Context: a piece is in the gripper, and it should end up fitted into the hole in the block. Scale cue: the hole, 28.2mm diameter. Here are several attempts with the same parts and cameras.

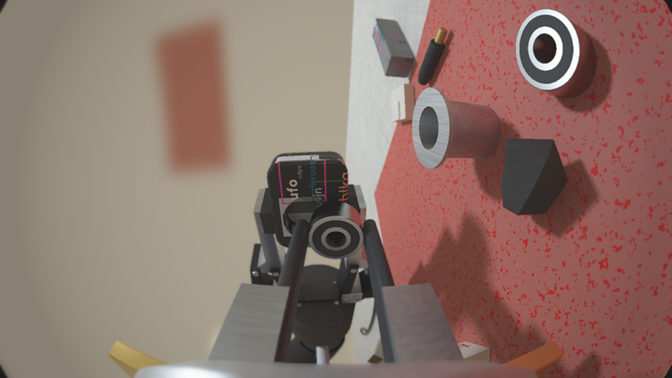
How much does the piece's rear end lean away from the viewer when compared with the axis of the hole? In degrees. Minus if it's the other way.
1
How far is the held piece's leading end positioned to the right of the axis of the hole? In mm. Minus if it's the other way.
13.8
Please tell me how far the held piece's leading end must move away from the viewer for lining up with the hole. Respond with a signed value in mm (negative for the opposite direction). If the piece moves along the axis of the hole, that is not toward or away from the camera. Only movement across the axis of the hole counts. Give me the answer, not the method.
-2.2
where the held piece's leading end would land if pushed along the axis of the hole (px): (335, 221)
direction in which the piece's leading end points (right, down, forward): [0.00, -0.46, 0.89]

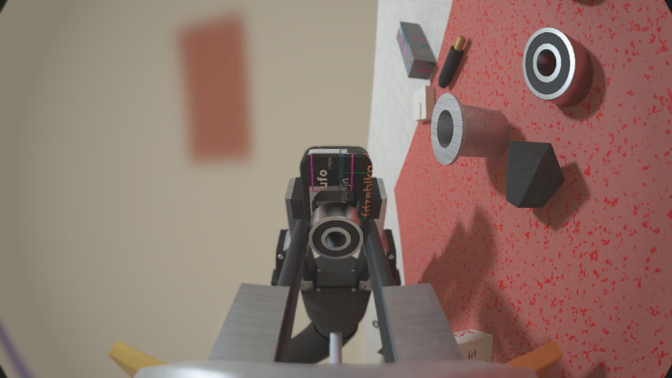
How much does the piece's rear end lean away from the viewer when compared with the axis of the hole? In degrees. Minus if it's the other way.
0
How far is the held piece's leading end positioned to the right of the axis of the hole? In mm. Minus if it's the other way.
0.0
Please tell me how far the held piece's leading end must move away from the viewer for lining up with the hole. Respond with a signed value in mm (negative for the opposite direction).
0.0
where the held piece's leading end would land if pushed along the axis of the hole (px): (336, 207)
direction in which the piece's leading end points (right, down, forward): [0.00, -0.46, 0.89]

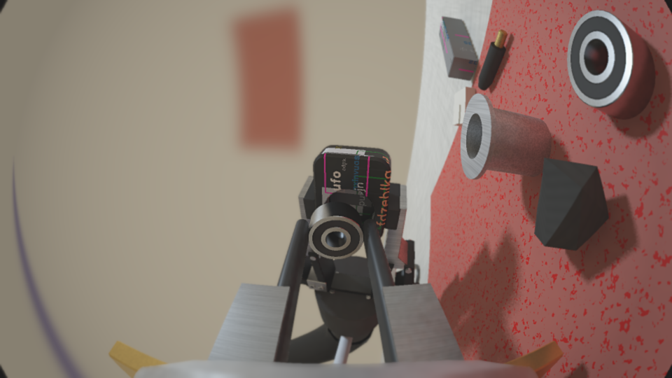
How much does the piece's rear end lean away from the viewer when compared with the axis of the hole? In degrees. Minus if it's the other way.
-4
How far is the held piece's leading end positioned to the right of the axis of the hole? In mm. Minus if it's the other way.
-4.7
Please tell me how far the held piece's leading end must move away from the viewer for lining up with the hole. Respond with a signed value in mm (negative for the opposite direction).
-4.2
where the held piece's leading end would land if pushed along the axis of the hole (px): (339, 215)
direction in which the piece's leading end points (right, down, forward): [0.00, -0.46, 0.89]

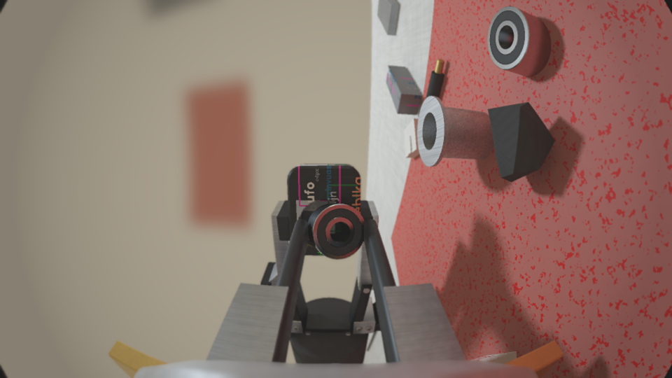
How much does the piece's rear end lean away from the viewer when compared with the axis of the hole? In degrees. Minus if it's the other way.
-14
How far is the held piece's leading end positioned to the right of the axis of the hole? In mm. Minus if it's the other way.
4.6
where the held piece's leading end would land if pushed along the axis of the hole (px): (332, 225)
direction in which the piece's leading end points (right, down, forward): [-0.32, 0.03, 0.95]

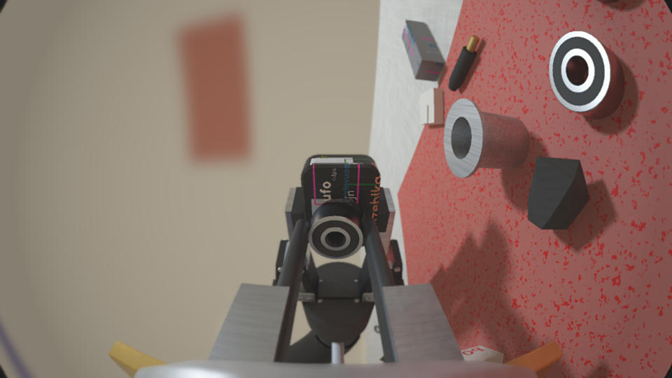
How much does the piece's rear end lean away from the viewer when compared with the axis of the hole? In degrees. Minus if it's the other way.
0
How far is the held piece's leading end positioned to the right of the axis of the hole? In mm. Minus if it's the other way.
-1.9
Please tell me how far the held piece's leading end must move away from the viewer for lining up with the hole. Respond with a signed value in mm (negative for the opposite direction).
0.9
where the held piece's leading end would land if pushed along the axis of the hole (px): (336, 220)
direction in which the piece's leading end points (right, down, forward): [0.05, -0.46, 0.89]

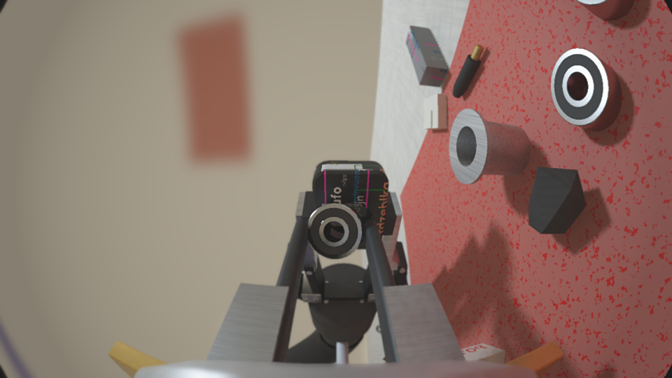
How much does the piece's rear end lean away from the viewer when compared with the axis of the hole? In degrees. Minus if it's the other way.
-31
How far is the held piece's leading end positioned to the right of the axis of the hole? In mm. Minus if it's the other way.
-6.3
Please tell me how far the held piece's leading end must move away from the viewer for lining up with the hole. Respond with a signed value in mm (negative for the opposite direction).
3.1
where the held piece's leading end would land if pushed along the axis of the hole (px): (338, 221)
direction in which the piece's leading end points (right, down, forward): [0.17, 0.07, 0.98]

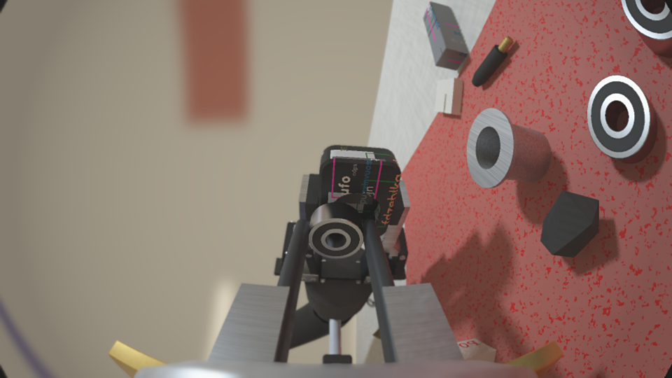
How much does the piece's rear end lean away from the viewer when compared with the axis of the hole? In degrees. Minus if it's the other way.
-4
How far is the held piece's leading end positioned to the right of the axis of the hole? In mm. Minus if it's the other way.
-10.5
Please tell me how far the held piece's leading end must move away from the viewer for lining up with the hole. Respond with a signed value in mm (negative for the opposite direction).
-1.6
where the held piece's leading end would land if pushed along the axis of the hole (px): (336, 217)
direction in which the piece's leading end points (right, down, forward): [0.01, -0.52, 0.85]

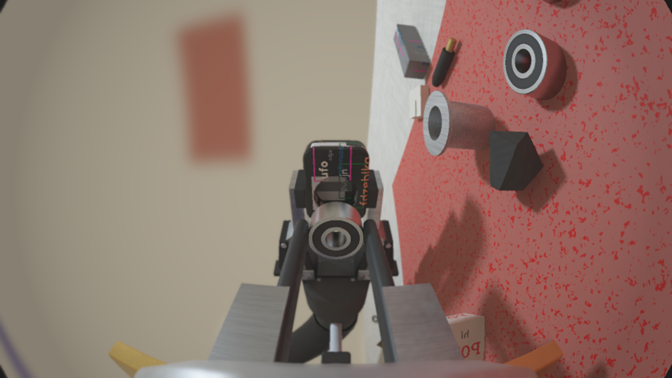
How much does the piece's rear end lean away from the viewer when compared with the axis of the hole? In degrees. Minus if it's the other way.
0
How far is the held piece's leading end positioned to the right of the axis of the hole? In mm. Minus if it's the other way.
0.0
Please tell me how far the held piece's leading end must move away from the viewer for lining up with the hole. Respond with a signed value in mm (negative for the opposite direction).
-0.1
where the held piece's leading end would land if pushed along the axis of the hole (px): (336, 196)
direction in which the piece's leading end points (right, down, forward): [0.00, -0.45, 0.89]
